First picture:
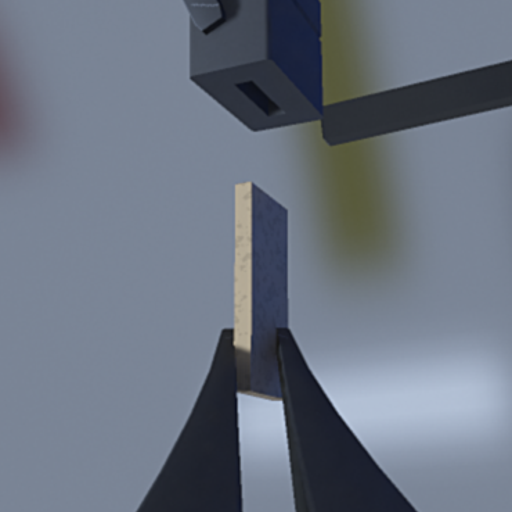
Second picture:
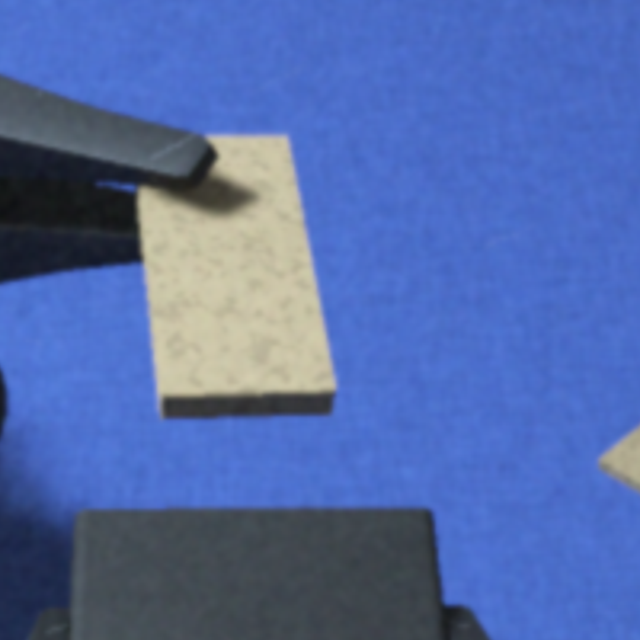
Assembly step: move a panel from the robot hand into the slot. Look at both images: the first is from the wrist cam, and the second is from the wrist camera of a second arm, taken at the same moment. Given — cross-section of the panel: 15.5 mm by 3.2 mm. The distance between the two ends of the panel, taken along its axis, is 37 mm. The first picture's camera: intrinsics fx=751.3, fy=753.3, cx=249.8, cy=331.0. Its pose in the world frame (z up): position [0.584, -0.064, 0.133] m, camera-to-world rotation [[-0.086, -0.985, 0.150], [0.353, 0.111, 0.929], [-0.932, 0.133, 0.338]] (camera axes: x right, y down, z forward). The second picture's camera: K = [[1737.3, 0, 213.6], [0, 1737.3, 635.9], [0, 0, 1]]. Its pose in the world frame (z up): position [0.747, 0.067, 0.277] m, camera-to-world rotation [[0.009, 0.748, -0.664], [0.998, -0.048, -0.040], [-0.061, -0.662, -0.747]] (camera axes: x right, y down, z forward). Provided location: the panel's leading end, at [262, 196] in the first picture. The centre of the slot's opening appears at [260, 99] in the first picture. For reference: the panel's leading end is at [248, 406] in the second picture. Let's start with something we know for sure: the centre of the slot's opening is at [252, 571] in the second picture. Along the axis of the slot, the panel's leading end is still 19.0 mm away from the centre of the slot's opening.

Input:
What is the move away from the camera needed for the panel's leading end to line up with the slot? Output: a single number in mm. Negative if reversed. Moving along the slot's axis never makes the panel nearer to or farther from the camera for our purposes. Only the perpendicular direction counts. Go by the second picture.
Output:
0
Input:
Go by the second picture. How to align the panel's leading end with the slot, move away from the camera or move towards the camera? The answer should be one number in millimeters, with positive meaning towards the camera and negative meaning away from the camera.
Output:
0
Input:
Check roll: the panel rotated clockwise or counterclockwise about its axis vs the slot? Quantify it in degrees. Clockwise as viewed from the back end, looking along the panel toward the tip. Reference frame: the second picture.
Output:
3° counterclockwise
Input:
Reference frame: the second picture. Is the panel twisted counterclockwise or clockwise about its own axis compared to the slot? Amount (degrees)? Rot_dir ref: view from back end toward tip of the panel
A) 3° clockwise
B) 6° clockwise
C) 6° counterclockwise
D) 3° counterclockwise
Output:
D
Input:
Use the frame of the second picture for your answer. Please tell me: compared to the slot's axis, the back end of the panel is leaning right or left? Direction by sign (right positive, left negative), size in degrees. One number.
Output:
-4
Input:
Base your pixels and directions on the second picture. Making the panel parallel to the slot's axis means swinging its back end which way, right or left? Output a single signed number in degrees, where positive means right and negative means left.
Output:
4
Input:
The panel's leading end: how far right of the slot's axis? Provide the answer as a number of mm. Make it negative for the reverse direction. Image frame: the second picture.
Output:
0
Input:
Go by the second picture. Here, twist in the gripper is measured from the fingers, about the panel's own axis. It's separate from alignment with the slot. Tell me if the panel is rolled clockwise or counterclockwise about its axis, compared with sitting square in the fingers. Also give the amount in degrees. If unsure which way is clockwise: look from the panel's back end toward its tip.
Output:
29° counterclockwise
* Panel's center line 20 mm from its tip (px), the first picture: [262, 301]
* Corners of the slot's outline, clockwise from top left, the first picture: [233, 84], [252, 80], [285, 113], [268, 116]
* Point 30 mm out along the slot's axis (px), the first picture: [262, 254]
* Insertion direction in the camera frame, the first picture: [-0.01, -0.99, 0.12]
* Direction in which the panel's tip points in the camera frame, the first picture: [0.00, -0.98, 0.20]
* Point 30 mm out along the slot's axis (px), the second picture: [243, 319]
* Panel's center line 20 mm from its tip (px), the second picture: [226, 259]
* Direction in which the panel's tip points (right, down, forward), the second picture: [0.09, 0.78, -0.61]
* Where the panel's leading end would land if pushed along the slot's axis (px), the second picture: [254, 572]
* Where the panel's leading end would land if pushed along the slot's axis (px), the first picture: [261, 99]
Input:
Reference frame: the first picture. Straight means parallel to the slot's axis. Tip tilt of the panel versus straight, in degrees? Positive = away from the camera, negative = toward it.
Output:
+4°
